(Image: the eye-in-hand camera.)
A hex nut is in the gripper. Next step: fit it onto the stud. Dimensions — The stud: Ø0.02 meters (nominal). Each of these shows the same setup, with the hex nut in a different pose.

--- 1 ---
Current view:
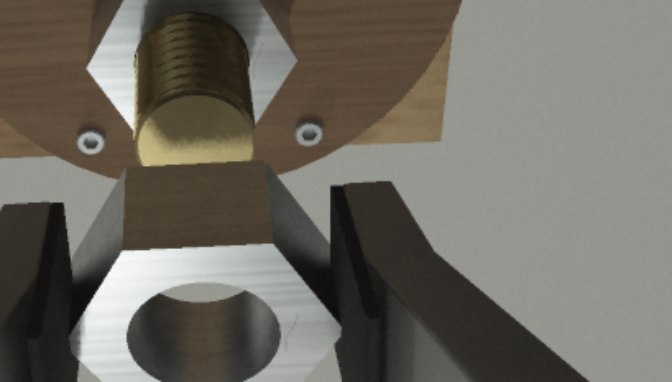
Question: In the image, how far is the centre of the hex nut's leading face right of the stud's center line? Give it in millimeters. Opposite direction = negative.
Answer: 0
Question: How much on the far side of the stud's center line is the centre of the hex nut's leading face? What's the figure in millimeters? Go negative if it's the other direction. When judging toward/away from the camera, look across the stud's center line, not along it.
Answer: 2
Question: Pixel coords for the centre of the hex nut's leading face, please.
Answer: (200,251)
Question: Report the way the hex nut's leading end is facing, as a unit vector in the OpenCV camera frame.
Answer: [-0.01, -0.65, 0.76]
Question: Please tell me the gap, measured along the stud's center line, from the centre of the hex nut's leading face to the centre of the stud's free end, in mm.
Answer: 24 mm

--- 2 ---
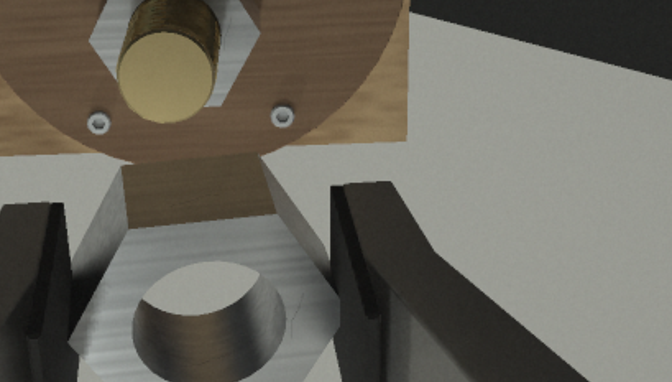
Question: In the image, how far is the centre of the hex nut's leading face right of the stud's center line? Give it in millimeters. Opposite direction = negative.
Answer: 9
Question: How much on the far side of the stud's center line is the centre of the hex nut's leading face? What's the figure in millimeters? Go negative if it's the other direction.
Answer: 1
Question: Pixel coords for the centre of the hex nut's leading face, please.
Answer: (195,256)
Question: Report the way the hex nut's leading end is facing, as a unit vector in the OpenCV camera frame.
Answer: [-0.10, -0.51, 0.86]
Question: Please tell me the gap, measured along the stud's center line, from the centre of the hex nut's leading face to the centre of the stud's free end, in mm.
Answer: 70 mm

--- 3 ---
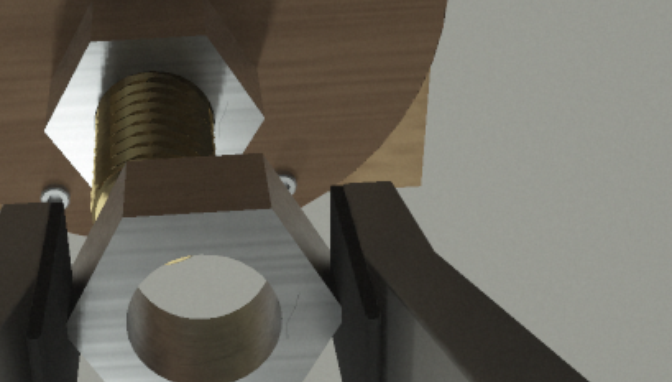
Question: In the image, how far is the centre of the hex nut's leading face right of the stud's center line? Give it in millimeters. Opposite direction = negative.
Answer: 6
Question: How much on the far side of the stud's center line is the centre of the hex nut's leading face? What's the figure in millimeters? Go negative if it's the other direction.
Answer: 0
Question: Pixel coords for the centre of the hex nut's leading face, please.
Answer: (200,258)
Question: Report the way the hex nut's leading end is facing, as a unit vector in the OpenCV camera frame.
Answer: [-0.01, -0.46, 0.89]
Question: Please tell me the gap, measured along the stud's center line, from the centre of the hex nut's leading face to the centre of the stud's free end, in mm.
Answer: 11 mm

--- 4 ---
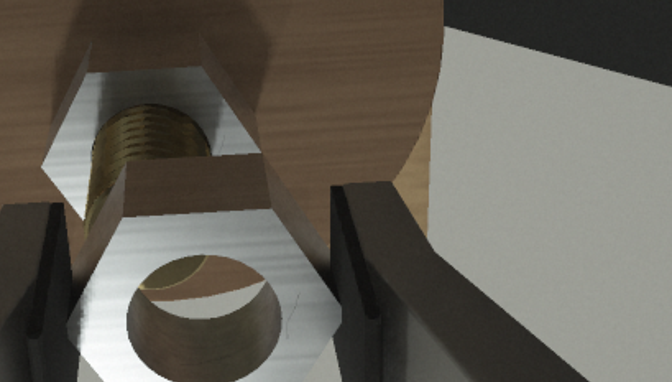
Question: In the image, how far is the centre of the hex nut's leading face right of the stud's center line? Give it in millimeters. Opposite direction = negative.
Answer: 7
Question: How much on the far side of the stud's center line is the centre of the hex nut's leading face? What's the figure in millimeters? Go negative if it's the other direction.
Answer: 0
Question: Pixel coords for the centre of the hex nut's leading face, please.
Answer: (200,258)
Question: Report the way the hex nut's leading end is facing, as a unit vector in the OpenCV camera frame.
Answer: [-0.01, -0.46, 0.89]
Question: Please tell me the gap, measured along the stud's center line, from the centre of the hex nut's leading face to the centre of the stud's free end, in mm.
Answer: 7 mm

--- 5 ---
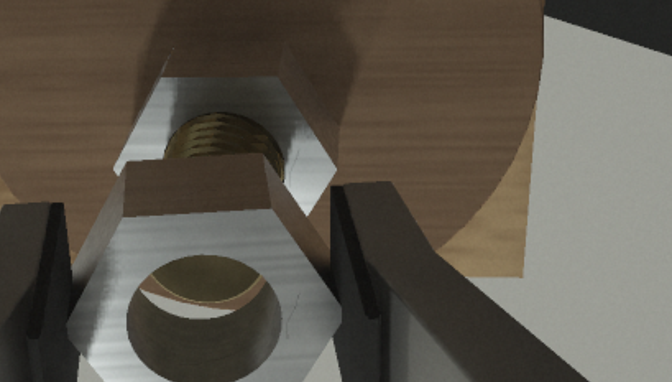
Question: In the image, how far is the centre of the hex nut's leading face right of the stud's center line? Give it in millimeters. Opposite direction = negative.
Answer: 0
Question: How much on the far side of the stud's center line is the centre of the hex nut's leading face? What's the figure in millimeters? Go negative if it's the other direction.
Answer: 0
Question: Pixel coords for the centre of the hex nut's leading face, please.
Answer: (200,258)
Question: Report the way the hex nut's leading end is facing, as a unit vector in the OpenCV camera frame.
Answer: [-0.01, -0.46, 0.89]
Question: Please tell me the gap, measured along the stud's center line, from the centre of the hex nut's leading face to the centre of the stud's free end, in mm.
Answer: 3 mm

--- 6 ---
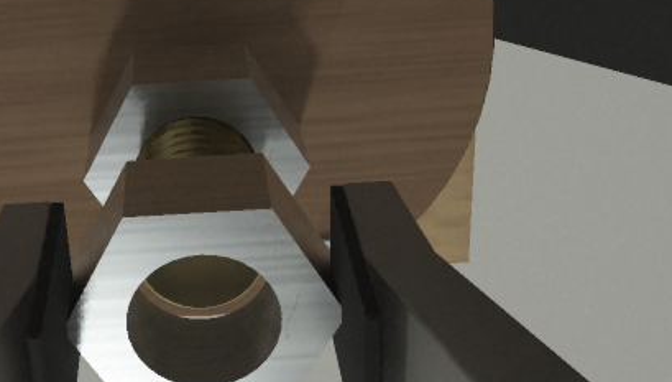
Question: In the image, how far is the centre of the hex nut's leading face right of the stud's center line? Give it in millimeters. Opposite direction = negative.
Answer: 0
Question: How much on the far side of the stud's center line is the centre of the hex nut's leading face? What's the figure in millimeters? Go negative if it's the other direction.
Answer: 0
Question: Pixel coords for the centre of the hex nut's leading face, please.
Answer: (200,258)
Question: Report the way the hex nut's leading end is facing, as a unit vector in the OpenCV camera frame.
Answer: [-0.01, -0.46, 0.89]
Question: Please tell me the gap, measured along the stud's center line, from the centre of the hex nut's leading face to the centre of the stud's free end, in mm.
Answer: 1 mm

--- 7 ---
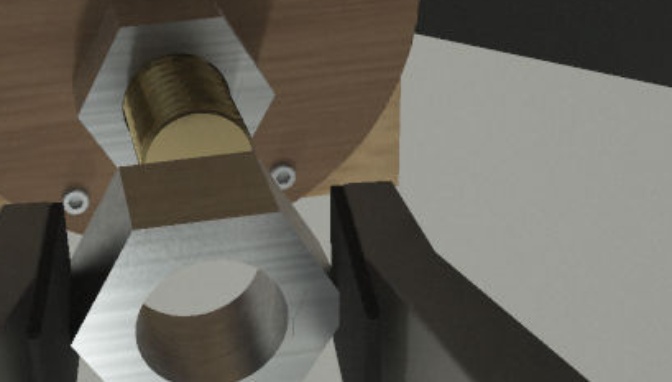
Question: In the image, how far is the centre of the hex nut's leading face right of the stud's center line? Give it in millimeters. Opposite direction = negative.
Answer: -6
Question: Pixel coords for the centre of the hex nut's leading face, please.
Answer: (191,257)
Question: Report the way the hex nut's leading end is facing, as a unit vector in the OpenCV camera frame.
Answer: [-0.15, -0.50, 0.85]
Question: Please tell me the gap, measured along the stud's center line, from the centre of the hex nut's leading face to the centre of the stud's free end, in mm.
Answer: 31 mm
